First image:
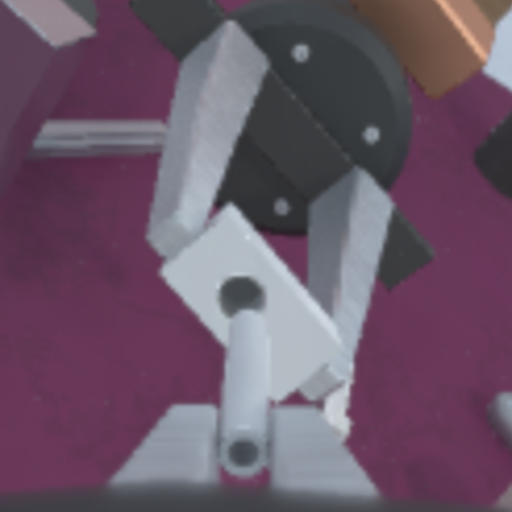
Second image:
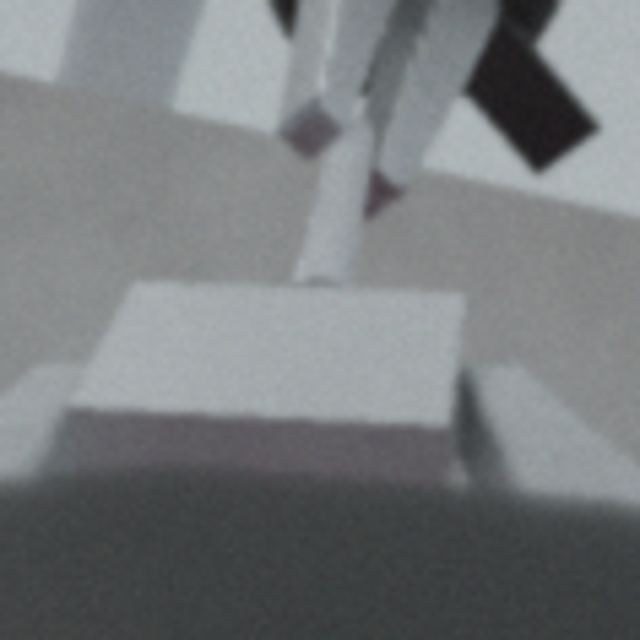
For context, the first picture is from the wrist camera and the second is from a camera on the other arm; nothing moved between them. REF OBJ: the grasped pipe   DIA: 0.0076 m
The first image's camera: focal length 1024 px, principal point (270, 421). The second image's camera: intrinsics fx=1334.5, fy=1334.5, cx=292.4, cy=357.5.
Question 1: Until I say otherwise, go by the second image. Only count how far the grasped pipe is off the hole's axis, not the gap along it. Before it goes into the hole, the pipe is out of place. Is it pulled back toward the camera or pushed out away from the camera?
Pushed out
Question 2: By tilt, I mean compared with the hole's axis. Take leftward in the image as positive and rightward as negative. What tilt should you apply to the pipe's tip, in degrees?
2°
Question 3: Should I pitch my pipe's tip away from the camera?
Yes.
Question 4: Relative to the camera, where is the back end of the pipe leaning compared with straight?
Away from the camera
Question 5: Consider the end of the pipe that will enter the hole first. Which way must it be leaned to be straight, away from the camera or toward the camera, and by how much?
Away from the camera, 3°
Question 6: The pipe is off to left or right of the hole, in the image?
Left
